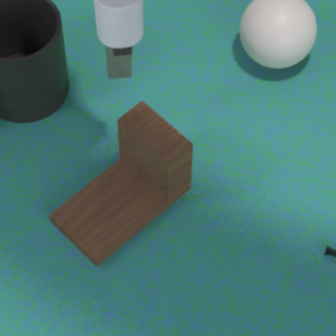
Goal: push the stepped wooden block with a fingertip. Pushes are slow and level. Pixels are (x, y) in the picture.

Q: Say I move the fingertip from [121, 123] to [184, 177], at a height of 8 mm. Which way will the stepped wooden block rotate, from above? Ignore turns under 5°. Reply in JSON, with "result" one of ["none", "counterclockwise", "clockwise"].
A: {"result": "clockwise"}
